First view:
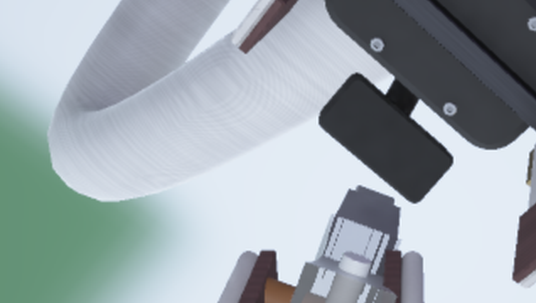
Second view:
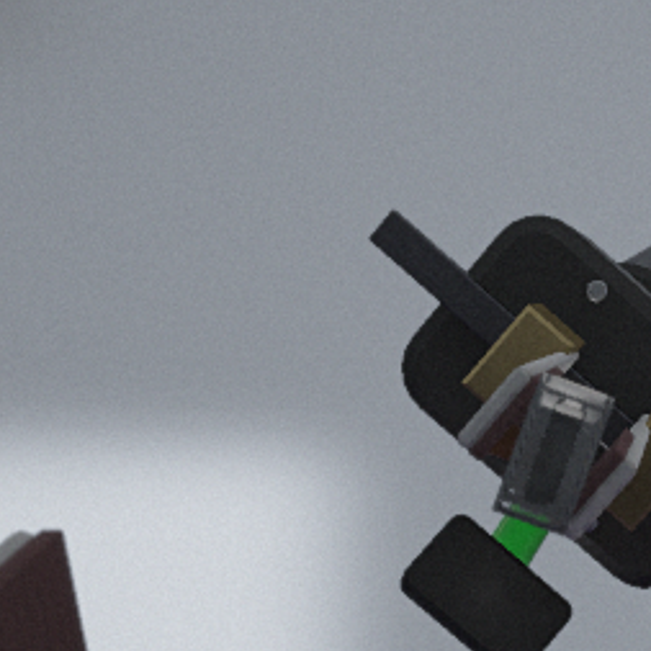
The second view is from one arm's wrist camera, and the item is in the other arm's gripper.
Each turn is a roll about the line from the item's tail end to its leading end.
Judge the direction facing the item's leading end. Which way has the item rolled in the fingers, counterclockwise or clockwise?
counterclockwise
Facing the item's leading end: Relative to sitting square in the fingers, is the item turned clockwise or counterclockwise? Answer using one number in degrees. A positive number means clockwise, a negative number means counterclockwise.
-21
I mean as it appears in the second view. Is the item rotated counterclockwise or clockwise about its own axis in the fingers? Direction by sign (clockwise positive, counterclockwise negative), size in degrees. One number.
-21
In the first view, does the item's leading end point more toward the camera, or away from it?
away
